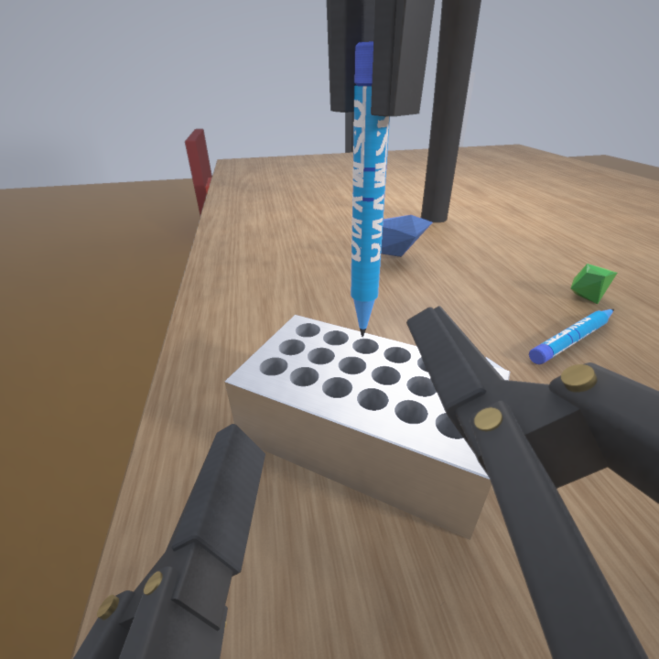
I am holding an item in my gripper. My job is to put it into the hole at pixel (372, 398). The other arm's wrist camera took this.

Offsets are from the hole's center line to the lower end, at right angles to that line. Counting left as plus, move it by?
-7.6 mm
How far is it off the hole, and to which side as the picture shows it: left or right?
7.6 mm to the left
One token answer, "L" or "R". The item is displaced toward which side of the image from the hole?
L
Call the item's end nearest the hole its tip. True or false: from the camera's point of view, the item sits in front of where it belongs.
False
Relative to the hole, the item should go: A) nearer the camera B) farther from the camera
A
